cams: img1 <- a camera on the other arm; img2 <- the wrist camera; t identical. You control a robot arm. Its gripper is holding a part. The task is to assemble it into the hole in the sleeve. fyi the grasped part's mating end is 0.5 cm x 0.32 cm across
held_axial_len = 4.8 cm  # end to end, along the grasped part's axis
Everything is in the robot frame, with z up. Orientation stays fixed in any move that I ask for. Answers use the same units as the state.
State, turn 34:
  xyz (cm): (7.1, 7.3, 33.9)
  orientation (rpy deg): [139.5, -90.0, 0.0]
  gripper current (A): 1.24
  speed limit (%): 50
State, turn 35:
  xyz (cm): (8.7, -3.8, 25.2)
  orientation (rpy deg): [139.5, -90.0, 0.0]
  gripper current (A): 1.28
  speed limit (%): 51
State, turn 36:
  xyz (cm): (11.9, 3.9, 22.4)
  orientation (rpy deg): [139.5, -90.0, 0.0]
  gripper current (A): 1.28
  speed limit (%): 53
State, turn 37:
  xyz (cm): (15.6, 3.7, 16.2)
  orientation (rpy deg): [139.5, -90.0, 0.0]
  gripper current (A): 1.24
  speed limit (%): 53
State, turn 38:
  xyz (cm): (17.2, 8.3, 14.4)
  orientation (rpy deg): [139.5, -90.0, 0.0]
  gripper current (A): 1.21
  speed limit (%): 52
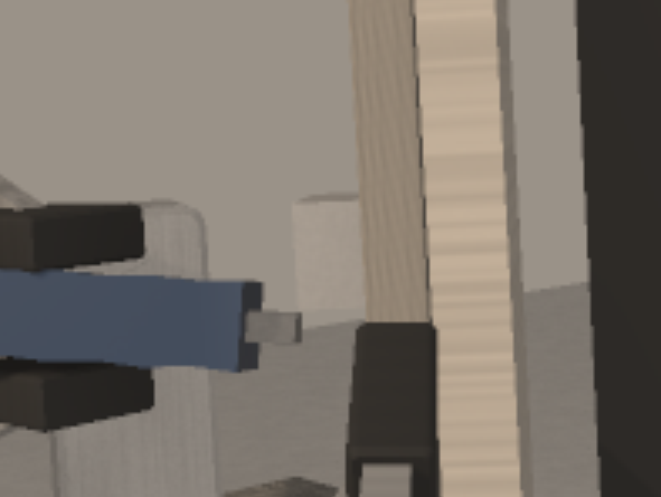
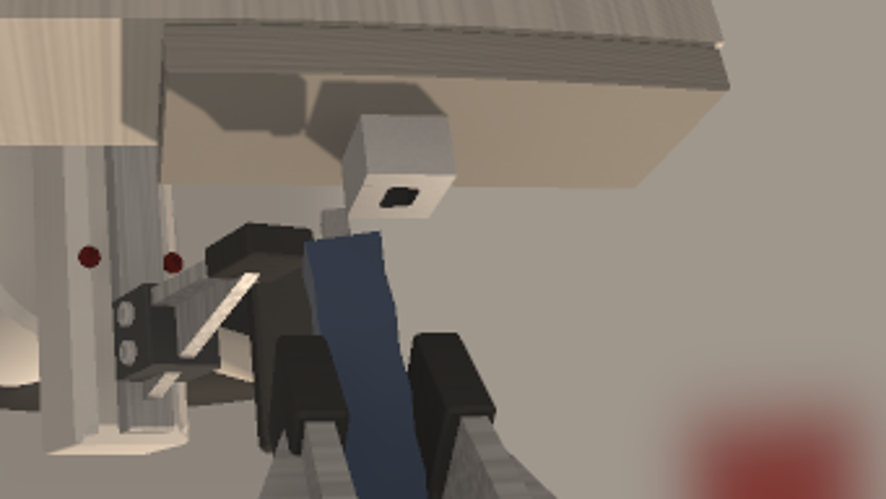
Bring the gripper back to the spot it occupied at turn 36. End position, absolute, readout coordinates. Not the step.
(11.9, 3.9, 22.4)

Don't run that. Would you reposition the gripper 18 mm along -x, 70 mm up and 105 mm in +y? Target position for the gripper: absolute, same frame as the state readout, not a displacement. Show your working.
Now at (17.2, 8.3, 14.4)
Move by (-1.8, 10.5, 7.0)
x: 17.2 - 1.8 = 15.4
y: 8.3 + 10.5 = 18.8
z: 14.4 + 7.0 = 21.4
Final answer: (15.4, 18.8, 21.4)
